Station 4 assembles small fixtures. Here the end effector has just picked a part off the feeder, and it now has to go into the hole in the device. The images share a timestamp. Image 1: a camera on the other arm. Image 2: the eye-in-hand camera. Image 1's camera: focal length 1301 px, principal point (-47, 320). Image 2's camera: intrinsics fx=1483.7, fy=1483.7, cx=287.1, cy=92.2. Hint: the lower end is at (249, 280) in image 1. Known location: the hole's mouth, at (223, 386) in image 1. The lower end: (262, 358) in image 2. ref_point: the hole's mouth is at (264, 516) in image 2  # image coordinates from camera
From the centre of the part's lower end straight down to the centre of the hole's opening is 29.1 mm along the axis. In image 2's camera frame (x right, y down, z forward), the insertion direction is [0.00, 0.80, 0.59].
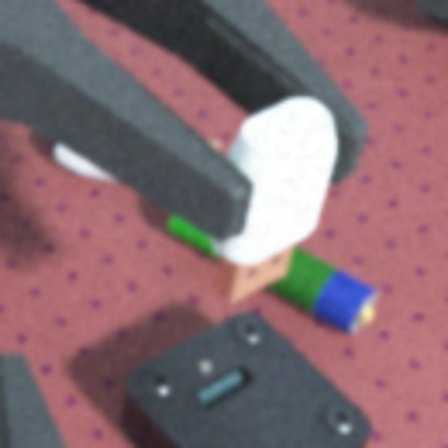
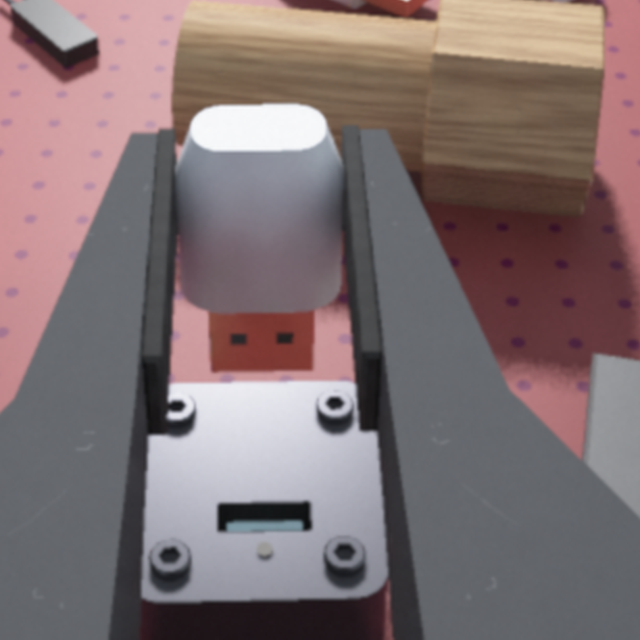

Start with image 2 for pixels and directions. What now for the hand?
It's lined up and straight, so push it straight in.
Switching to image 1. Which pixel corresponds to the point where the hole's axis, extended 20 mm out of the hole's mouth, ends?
(240, 316)
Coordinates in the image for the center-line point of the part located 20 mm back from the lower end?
(270, 194)
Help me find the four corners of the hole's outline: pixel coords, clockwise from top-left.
(189, 392), (240, 363), (257, 380), (206, 410)
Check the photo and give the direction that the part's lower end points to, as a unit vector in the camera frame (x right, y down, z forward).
[0.01, 0.64, 0.77]
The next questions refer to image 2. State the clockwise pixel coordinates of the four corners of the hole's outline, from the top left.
(216, 502), (311, 500), (312, 531), (216, 533)
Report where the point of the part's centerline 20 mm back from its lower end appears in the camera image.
(260, 231)
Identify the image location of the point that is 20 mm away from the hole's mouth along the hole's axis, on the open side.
(262, 411)
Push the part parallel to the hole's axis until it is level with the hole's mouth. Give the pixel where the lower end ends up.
(264, 516)
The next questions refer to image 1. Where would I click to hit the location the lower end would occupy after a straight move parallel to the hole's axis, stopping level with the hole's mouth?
(223, 386)
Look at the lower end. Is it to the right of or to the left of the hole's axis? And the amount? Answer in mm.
0.0 mm
